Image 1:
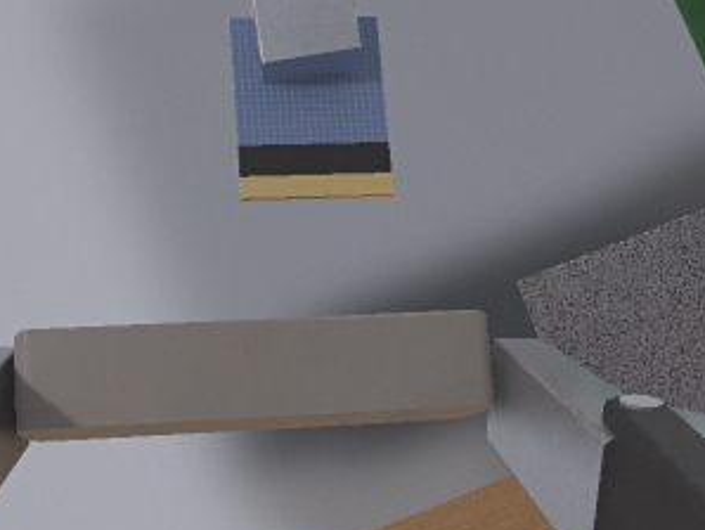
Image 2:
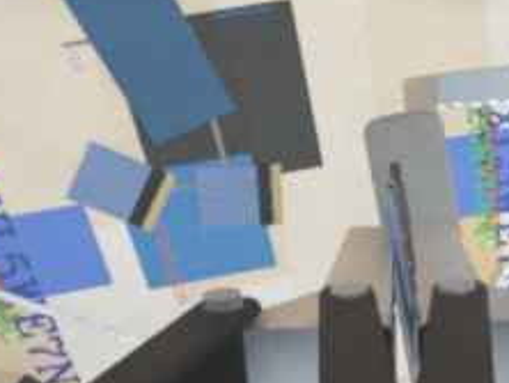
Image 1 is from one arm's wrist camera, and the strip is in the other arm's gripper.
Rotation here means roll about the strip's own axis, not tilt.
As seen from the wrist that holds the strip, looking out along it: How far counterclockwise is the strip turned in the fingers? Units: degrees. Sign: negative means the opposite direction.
8.3

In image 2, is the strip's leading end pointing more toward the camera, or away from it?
away
